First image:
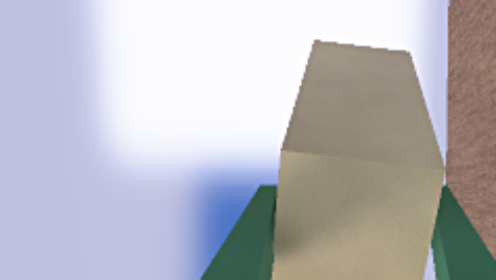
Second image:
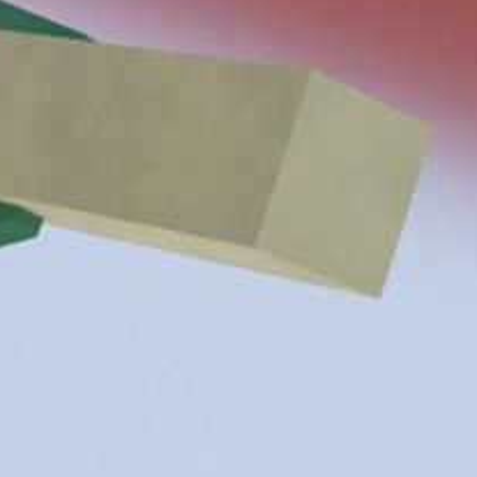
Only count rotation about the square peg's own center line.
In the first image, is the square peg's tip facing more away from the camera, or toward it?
Away
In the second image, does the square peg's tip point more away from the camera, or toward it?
Toward
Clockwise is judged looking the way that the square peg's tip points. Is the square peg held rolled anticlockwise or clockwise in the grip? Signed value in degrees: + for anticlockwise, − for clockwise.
-7
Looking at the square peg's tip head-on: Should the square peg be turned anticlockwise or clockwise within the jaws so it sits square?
Clockwise
